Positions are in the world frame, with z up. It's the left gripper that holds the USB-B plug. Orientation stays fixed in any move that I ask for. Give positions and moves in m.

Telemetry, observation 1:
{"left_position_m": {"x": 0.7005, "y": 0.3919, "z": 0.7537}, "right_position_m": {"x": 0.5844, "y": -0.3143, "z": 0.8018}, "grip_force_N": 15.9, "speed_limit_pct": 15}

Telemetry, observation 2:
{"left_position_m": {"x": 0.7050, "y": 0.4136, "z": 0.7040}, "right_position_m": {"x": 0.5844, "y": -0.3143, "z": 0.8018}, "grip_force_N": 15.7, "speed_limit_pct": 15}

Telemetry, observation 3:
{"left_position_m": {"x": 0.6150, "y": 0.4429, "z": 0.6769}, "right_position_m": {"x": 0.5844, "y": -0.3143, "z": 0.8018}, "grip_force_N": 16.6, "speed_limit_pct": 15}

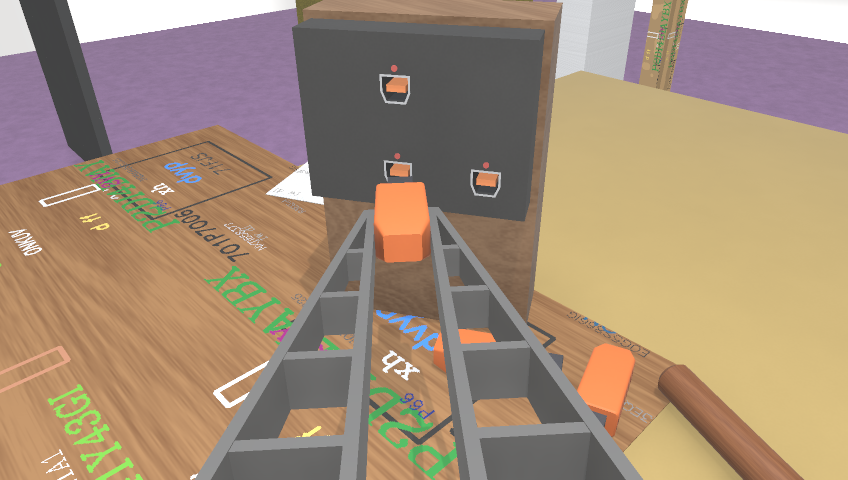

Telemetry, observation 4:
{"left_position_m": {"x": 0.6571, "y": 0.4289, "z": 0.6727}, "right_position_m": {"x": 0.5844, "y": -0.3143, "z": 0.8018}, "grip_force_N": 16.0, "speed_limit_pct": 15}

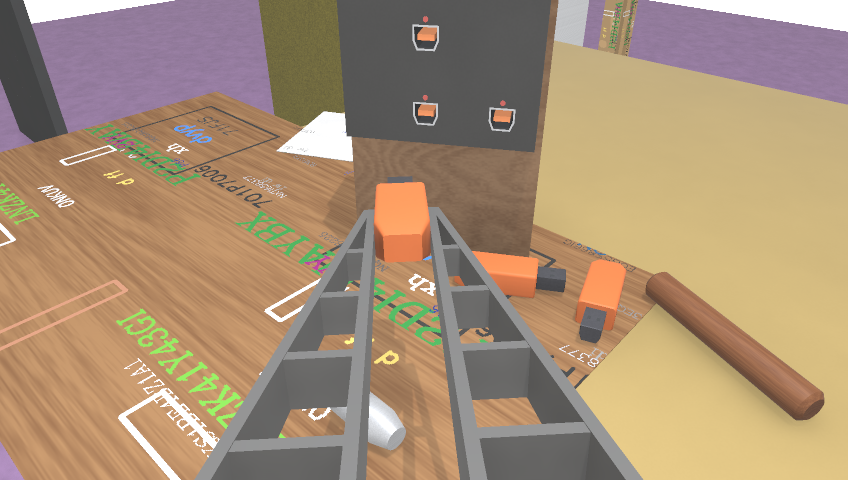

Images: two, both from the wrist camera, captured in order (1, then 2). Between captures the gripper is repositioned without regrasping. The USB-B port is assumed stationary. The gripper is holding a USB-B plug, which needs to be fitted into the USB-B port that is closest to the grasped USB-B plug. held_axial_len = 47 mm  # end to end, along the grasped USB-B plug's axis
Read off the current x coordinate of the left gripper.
0.6571 m
